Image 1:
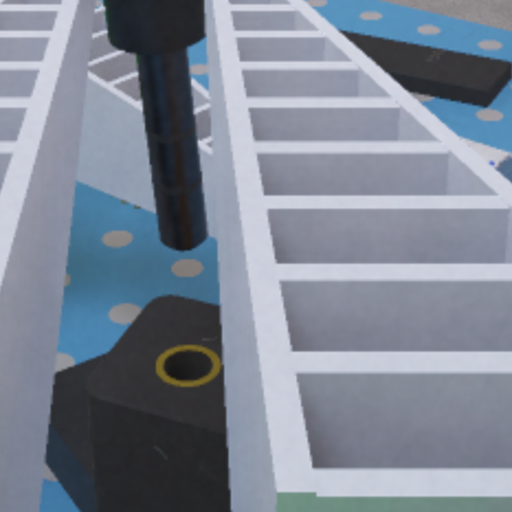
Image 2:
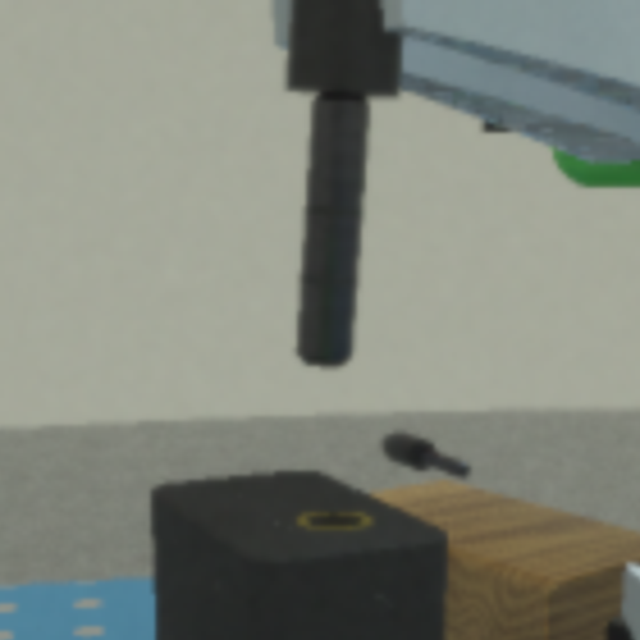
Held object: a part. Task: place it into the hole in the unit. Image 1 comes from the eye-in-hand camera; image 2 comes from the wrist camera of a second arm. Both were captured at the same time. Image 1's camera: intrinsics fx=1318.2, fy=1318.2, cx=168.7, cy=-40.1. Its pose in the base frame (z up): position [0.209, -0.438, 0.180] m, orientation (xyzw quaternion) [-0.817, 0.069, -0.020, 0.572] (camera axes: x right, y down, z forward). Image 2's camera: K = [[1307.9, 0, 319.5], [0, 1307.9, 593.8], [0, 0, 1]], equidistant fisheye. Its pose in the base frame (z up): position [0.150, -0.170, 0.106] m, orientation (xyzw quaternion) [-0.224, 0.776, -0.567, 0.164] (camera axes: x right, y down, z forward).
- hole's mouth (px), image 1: (188,365)
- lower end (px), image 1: (184,241)
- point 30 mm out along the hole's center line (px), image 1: (177,166)
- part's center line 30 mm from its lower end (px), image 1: (159,31)
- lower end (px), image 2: (323,364)
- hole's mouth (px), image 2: (334,520)
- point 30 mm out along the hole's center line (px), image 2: (335,256)
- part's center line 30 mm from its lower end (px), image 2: (342,93)
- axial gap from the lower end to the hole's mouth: 18.1 mm
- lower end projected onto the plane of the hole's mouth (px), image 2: (323,522)
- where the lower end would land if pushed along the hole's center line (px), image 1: (190,358)
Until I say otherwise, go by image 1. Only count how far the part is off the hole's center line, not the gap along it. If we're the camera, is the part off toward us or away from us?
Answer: away from us
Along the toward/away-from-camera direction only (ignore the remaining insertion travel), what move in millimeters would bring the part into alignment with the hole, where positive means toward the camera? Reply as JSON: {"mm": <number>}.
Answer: {"mm": 1.6}
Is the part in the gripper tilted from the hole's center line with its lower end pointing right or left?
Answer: right
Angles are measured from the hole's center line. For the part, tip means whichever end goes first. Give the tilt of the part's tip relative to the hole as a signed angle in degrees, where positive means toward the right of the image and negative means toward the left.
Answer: +3.5°
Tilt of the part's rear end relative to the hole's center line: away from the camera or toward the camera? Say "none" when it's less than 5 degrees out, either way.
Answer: none
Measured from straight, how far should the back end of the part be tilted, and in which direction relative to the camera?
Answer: 1.8°, away from the camera
